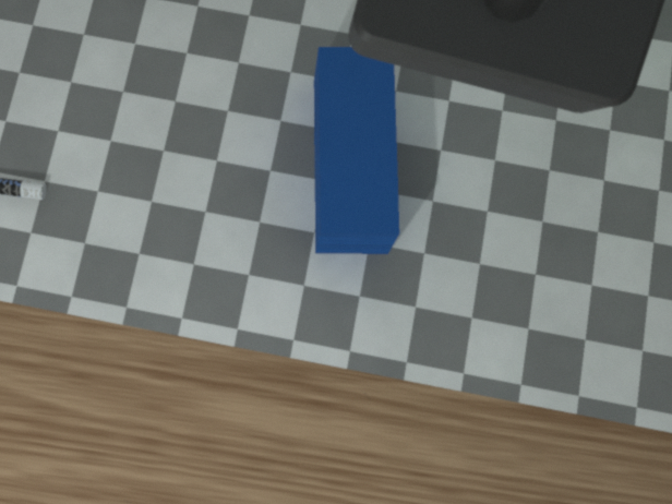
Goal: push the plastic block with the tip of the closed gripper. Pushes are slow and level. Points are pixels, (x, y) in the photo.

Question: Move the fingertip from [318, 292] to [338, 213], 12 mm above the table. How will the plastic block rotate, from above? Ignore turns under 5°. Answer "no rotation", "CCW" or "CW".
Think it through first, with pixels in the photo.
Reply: In the photo, it goes mostly up.
The center of mass is at [353, 152]. Projected to the push's height, it's at [352, 158].
The push's line passes through the center of mass.
Pushing up, through the center of mass, slides it with almost no turn.
Answer: no rotation
